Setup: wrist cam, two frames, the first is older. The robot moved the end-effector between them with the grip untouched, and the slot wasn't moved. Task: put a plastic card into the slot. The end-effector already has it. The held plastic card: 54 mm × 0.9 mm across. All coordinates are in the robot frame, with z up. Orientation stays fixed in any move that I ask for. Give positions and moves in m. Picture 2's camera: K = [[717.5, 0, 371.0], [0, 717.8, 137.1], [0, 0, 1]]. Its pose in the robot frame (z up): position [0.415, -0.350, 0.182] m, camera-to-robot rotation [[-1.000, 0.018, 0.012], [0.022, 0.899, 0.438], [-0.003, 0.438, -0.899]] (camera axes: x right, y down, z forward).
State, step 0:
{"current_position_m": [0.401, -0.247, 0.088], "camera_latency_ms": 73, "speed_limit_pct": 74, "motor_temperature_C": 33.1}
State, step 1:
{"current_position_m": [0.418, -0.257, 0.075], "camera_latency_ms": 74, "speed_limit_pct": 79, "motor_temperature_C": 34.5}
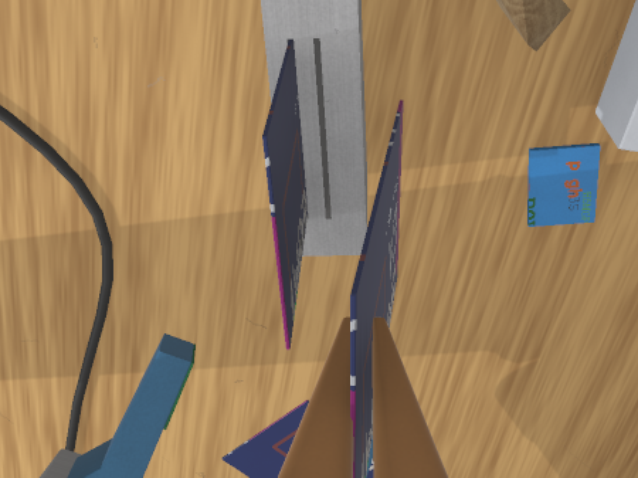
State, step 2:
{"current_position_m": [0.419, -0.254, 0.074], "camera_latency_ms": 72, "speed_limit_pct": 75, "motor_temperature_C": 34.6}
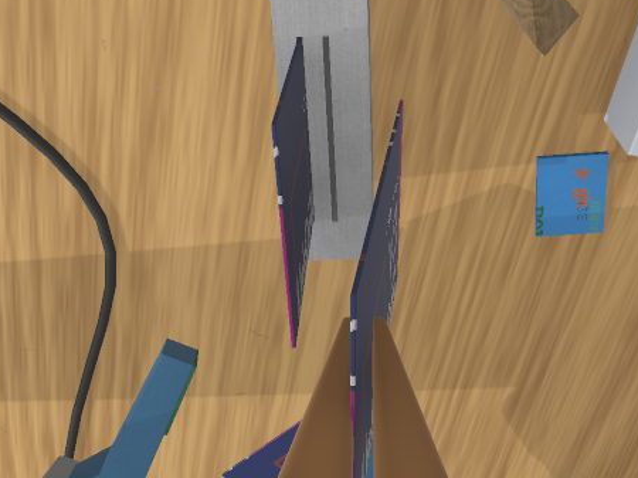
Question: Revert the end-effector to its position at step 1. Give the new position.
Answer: [0.418, -0.257, 0.075]
